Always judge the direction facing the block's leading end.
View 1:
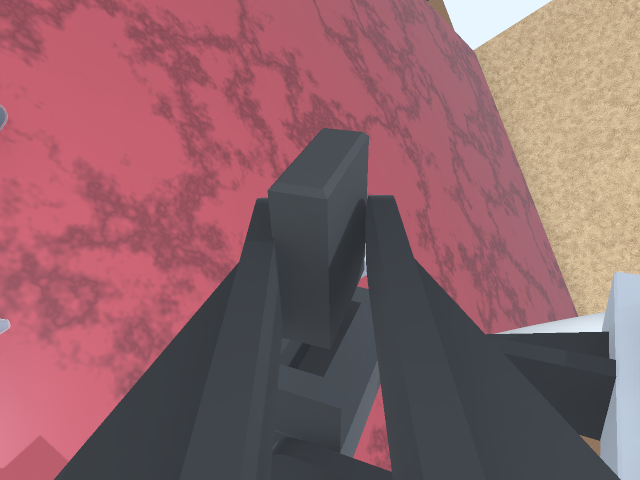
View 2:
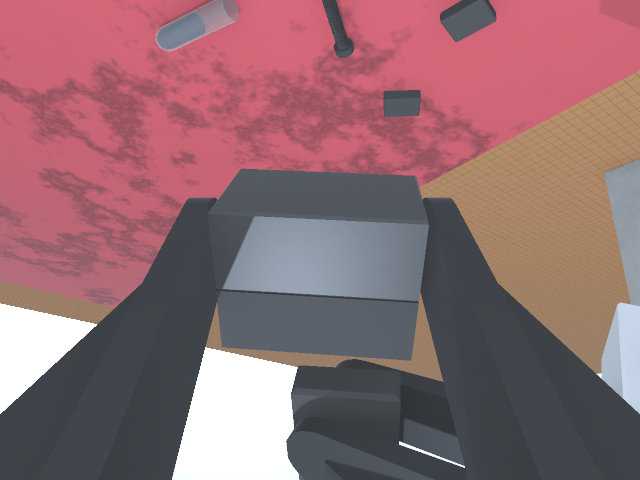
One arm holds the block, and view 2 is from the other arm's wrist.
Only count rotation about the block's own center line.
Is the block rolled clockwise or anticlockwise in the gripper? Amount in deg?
Anticlockwise, 19°
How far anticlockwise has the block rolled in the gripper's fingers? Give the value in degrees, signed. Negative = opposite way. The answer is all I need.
+19
